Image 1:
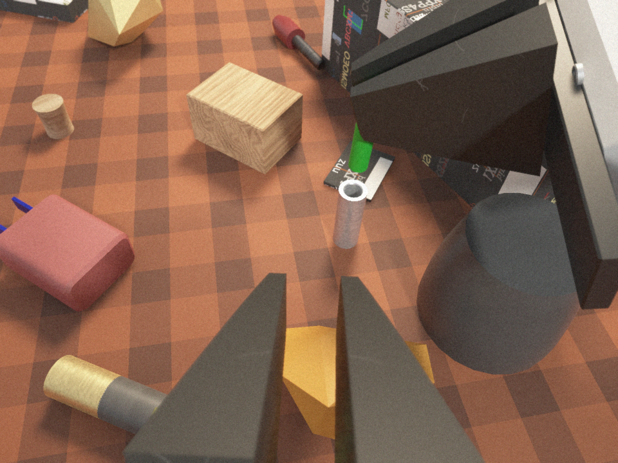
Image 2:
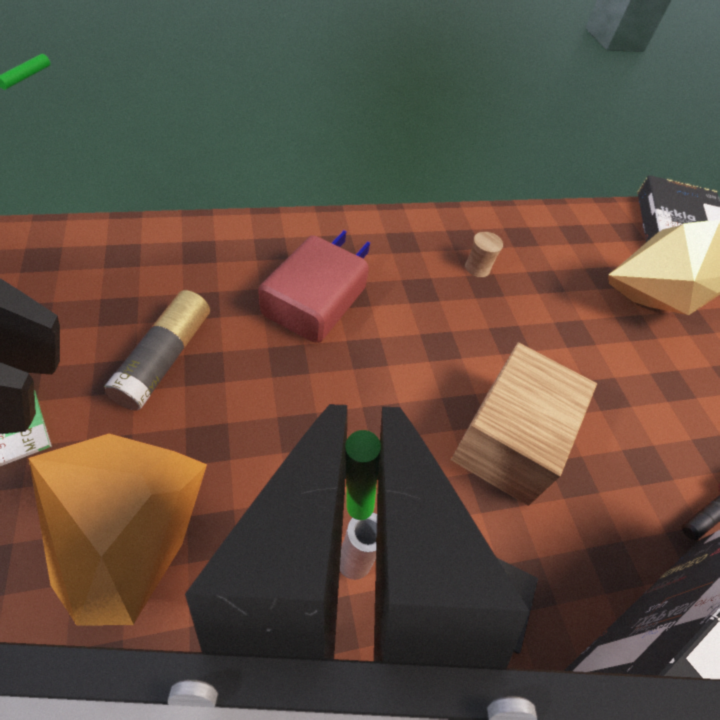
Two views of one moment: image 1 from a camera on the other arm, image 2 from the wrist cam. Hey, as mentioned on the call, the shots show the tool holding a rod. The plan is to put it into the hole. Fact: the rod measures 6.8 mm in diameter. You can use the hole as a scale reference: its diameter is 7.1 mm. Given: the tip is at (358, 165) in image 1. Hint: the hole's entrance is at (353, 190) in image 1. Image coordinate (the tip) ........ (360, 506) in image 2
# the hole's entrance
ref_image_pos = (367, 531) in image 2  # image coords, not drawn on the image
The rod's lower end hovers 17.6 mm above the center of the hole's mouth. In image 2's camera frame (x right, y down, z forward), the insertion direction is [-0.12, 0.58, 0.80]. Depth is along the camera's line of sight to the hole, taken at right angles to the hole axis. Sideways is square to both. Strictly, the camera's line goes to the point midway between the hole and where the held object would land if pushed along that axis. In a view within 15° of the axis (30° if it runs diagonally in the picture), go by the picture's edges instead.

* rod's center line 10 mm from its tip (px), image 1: (362, 145)
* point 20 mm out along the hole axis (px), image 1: (359, 151)
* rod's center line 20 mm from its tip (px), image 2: (361, 474)
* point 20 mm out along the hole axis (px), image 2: (378, 505)
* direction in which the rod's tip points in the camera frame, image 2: [-0.01, 0.58, 0.82]
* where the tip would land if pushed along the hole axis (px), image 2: (352, 529)
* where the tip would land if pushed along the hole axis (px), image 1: (352, 198)
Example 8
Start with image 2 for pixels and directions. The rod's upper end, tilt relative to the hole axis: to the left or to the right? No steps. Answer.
left
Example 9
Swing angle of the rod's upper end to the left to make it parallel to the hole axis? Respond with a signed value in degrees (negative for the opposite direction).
-6
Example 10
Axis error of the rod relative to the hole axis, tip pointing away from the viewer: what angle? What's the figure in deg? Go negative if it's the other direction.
3
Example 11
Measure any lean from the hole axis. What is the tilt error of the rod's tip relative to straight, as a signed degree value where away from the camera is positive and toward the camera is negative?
+3°
